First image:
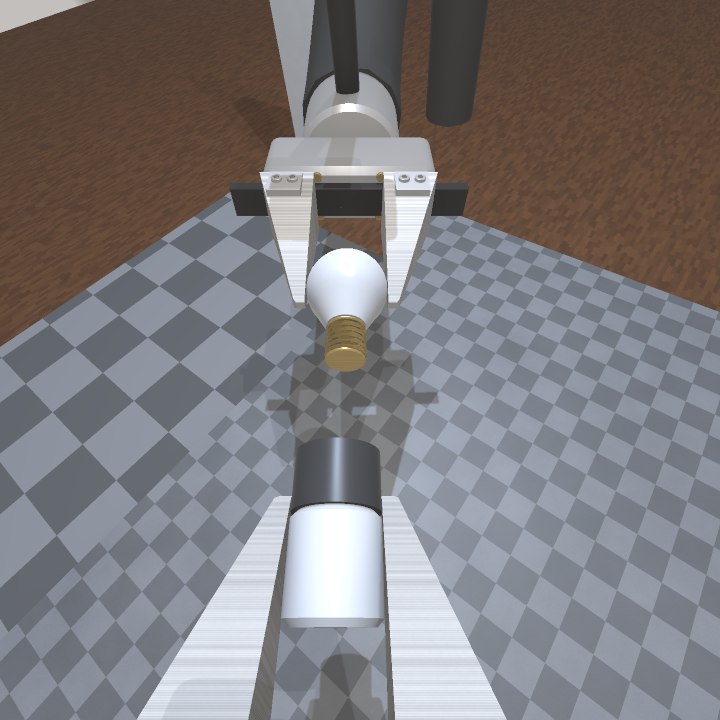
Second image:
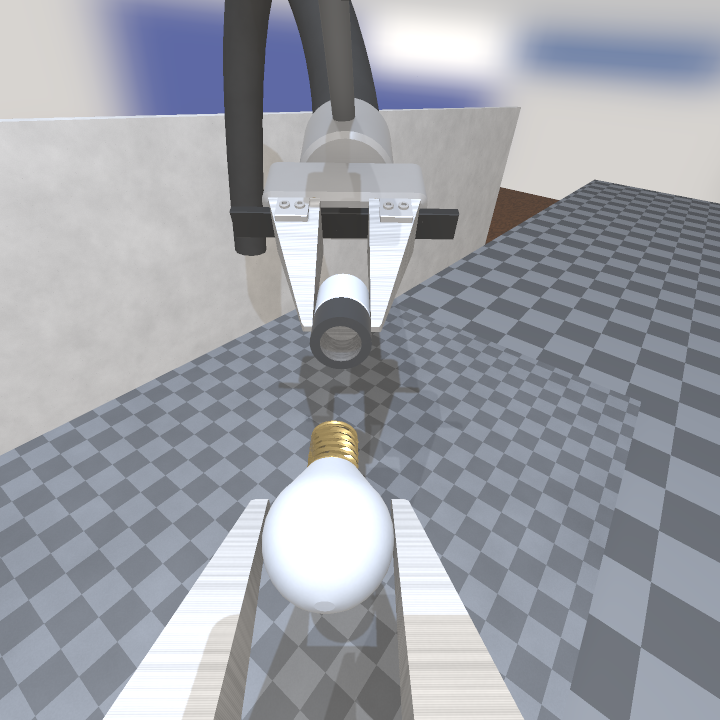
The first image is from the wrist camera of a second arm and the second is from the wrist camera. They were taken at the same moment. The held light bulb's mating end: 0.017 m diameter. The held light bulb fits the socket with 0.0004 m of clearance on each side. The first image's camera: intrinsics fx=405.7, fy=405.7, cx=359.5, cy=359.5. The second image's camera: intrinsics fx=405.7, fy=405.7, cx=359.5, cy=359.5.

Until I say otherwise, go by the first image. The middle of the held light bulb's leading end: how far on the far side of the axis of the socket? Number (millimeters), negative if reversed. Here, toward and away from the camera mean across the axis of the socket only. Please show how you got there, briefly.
The first image: leading end at [345, 361], socket at [338, 454]
The second image: leading end at [334, 436], socket at [340, 344]
Let g be the gap along the axis, d the offset away from the first image's camera, and s the offset to the right in the first image
s ≈ 1.6 mm
In the first image it looks 35.9 mm out along the axis: 0.94 g - 0.35 d = 35.9
In the second image it looks 32.8 mm out along the axis: 0.54 g + 0.83 d + 0.09 s = 32.8
Solving: g = 42.5 mm, d = 11.7 mm
So: +11.7
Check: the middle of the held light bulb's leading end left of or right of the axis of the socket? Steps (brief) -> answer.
Leading end at [345, 361], socket at [338, 454]
Gap along the axis ≈ 42.6 mm
Pushed straight in, it lands at [342, 466]
Its miss has a component of 4.9 px right
Scale that way ≈ 3.06 px/mm
Offset = 4.9 / 3.06 = 1.6 mm
So: right
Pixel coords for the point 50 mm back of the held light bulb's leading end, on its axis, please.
[347, 271]
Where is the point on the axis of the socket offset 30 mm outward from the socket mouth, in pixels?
[340, 373]
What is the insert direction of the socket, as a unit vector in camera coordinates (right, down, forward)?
[0.00, 0.83, -0.56]
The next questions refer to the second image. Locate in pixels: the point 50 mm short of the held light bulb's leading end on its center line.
[326, 579]
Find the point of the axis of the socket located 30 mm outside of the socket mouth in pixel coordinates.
[338, 388]
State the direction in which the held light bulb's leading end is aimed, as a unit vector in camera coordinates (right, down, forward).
[-0.01, -0.58, 0.82]
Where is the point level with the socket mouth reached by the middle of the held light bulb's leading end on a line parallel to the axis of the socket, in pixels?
[338, 366]
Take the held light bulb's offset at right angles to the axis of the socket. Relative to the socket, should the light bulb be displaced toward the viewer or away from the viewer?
Toward the viewer
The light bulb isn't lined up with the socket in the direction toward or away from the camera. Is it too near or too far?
Too far
